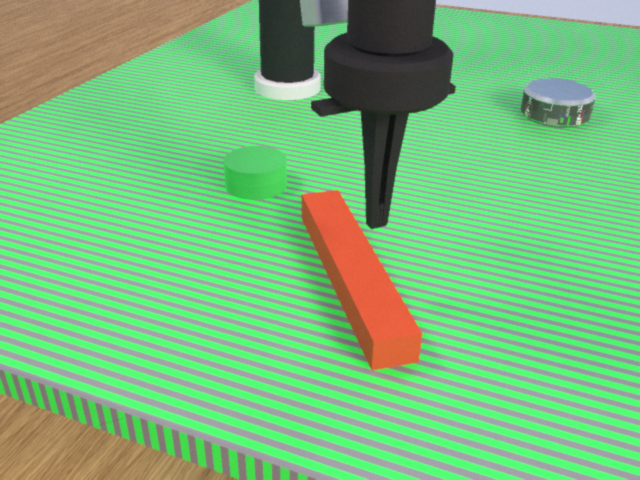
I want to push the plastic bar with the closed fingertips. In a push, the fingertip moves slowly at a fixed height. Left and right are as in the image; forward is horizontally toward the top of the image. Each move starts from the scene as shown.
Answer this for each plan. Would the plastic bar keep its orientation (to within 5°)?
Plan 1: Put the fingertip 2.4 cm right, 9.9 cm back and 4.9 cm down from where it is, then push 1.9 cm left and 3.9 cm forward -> Yes
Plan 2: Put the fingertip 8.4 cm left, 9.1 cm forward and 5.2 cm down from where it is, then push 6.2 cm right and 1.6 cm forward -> No
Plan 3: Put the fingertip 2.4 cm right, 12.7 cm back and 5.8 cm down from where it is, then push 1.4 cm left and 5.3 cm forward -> Yes
